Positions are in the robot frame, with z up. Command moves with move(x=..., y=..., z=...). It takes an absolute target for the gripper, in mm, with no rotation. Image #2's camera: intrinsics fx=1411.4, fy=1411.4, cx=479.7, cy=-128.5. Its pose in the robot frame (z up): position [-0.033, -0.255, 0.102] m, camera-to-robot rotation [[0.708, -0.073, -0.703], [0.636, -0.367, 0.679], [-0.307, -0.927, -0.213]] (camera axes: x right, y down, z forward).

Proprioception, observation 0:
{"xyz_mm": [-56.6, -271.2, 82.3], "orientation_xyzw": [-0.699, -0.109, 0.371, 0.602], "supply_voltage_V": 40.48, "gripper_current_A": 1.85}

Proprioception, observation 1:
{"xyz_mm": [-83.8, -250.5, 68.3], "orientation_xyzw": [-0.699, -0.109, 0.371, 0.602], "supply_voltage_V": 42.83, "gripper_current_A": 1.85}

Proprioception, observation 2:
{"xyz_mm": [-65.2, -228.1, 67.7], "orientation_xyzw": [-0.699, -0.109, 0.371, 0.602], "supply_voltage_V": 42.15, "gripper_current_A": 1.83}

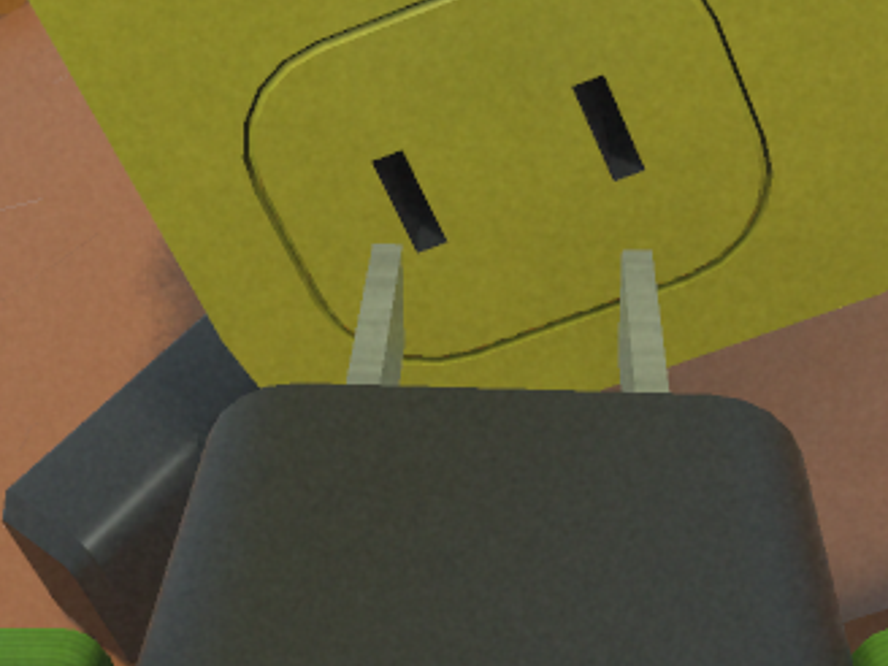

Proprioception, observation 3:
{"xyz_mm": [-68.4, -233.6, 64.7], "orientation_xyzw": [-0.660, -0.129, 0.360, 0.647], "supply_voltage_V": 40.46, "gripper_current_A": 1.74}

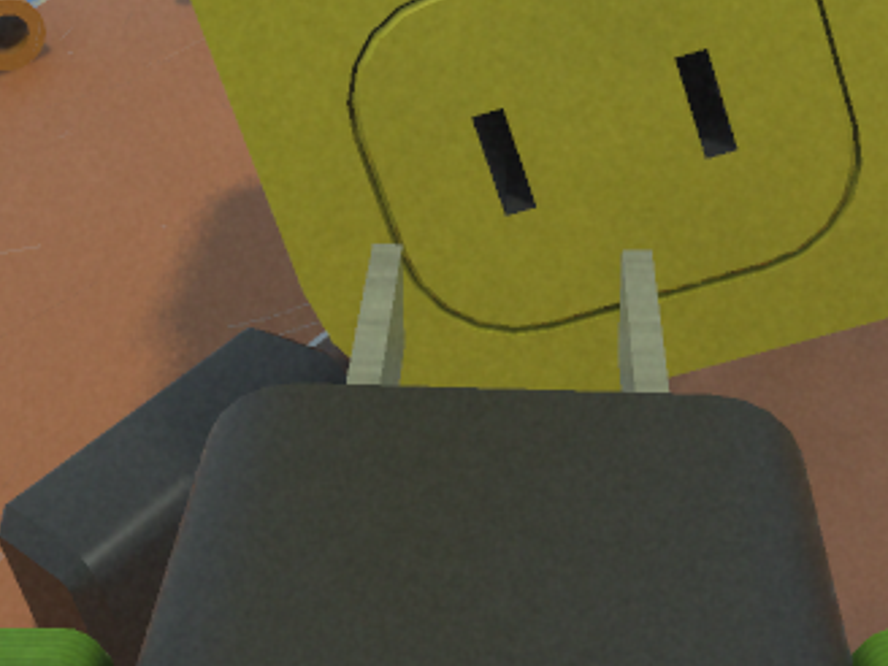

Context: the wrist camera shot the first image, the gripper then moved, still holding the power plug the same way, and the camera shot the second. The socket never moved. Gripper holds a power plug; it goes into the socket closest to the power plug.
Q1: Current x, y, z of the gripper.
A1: [-68.4, -233.6, 64.7]
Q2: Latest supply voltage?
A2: 40.46 V
